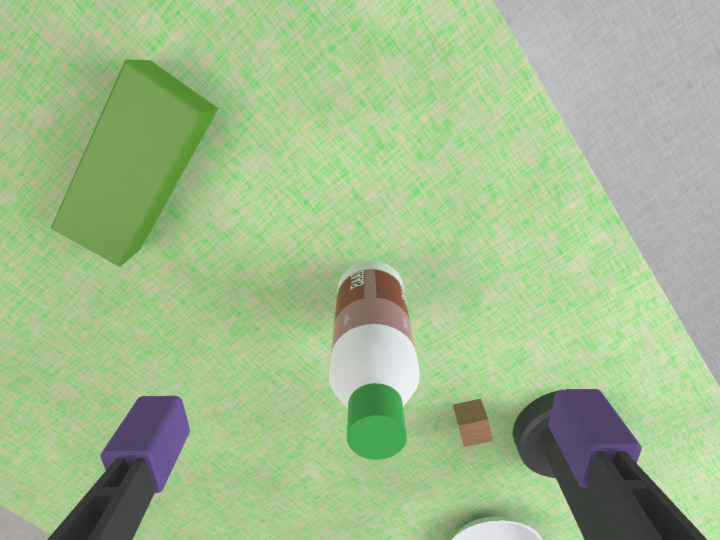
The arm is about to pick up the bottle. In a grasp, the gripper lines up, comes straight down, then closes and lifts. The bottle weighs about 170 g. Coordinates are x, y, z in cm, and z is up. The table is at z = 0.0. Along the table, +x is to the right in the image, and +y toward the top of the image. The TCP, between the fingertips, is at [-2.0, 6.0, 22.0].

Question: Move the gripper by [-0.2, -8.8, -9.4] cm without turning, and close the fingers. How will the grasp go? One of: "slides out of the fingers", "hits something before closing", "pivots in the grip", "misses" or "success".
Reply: success

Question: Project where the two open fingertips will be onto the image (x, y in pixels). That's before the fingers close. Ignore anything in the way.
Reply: [280, 410] and [441, 407]

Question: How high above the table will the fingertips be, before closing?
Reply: 12.6 cm

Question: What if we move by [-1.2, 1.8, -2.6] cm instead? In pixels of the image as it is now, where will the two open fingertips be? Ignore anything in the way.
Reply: [164, 289] and [476, 283]

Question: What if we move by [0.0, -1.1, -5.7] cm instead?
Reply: [250, 322] and [481, 318]
